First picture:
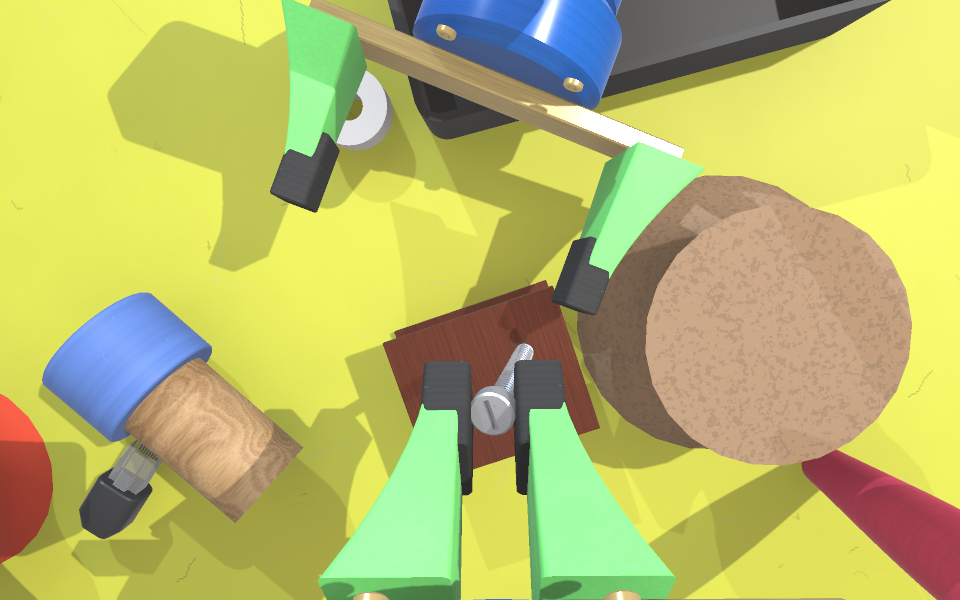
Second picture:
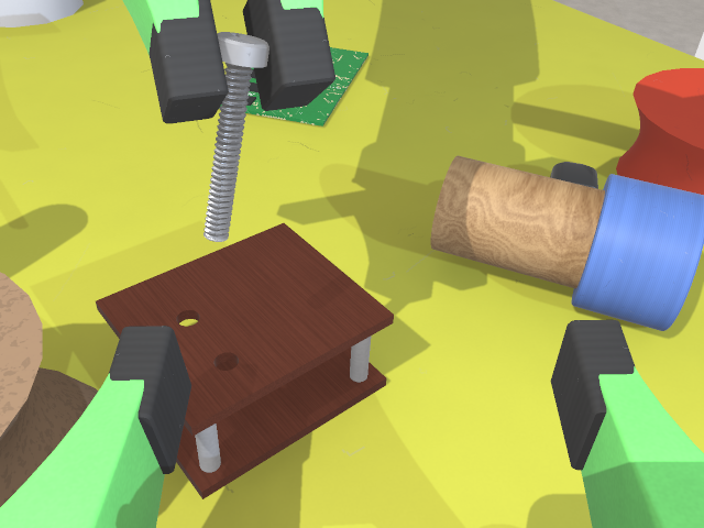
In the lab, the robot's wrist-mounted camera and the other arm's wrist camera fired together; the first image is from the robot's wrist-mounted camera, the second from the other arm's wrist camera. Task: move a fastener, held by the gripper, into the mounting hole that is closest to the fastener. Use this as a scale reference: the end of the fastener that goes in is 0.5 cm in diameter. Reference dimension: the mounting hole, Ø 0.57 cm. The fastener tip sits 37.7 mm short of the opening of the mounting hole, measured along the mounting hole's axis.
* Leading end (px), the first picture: (524, 352)
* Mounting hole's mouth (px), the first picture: (518, 336)
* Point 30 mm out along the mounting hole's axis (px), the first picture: (523, 354)
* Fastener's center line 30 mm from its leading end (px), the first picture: (499, 398)
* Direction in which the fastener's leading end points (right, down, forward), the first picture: [0.24, -0.25, 0.94]
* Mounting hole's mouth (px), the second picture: (226, 361)
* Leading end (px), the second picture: (215, 236)
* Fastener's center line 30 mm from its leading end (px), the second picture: (236, 85)
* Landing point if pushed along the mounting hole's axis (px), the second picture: (228, 367)
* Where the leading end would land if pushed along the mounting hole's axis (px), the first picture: (518, 329)

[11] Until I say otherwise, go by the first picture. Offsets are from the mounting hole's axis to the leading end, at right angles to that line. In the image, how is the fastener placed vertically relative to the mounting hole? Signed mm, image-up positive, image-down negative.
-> +2.0 mm

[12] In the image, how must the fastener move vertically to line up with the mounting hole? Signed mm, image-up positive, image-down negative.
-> -2.0 mm

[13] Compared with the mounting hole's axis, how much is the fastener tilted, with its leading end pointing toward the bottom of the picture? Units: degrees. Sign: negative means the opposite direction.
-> -9

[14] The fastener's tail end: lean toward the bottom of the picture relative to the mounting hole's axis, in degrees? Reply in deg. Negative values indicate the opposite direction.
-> 9

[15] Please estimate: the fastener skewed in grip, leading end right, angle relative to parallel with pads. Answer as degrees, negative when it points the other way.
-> 13

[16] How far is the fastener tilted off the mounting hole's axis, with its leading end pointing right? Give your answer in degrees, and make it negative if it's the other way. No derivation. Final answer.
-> 13

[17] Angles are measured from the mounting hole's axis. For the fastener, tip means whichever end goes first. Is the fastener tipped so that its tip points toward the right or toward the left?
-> Its tip points toward the right.
